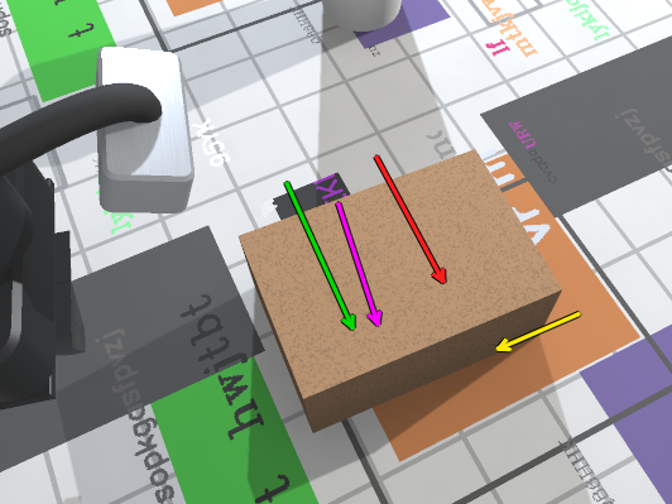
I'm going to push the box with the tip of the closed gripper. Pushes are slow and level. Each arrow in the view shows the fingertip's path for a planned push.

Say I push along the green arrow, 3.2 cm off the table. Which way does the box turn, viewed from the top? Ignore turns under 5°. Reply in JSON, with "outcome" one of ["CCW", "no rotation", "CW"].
{"outcome": "CCW"}
